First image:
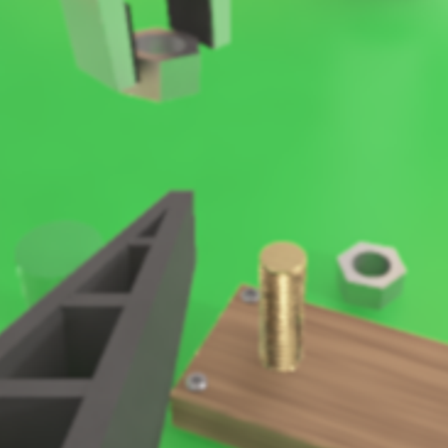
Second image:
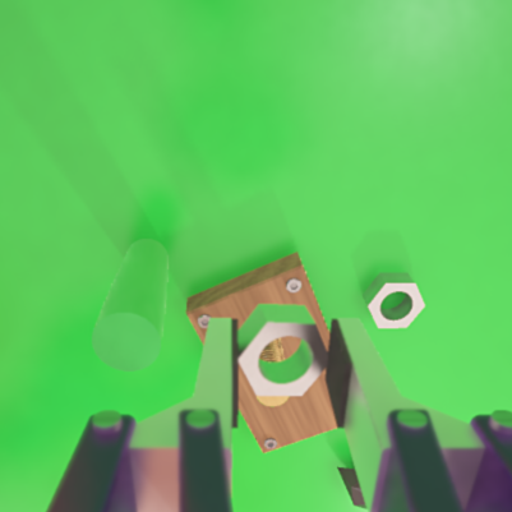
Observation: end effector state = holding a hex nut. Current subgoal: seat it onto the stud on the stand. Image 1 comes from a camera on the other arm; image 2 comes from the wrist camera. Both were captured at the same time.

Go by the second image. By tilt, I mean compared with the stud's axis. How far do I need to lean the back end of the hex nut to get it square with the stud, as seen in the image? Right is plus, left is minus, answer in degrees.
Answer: -7°
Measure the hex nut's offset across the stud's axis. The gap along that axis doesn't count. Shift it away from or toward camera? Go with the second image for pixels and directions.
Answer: Away
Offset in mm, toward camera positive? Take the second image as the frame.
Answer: 40.4 mm
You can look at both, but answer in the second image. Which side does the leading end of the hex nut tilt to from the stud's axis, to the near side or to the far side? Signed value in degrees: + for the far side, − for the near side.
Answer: 1
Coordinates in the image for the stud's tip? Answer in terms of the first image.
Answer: [282, 256]
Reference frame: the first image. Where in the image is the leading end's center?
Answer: [158, 83]
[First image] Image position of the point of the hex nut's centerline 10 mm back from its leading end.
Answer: [158, 44]
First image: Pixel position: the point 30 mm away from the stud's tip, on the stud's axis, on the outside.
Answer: [285, 155]
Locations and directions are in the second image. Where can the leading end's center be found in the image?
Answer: [275, 339]
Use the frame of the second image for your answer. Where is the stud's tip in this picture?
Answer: [273, 393]
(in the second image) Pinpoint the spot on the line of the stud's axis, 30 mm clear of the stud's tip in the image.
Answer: [282, 454]
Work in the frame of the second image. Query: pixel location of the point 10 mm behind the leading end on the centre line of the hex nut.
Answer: [285, 360]
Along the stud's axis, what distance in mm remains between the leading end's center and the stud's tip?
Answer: 32.8 mm
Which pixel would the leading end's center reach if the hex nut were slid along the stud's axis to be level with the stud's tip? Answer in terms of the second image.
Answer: [265, 282]
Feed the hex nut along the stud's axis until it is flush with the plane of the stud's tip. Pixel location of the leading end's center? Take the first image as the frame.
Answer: [167, 191]
